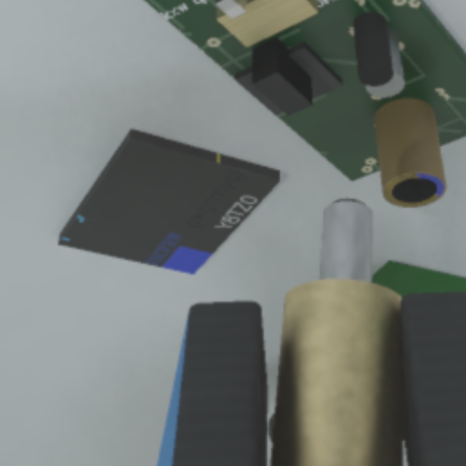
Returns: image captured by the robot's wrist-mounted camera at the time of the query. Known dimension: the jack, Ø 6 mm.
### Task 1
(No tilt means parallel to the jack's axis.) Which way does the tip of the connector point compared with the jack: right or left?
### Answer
Right

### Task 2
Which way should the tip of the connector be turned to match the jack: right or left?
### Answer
Left

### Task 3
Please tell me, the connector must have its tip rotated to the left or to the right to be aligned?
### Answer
To the left.

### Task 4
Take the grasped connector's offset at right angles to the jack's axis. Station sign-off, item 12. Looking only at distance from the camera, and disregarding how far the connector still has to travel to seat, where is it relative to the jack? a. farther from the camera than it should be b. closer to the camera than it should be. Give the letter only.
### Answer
b

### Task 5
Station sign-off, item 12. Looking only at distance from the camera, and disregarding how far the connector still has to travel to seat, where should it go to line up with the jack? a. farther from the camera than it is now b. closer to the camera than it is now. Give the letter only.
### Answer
a

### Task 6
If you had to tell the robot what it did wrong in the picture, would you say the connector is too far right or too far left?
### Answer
I'd say it's too far left.

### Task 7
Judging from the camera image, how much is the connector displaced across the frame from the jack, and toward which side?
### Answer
8 mm toward the left

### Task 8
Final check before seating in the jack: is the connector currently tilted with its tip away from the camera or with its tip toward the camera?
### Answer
It is tilted with its tip 4° toward the camera.
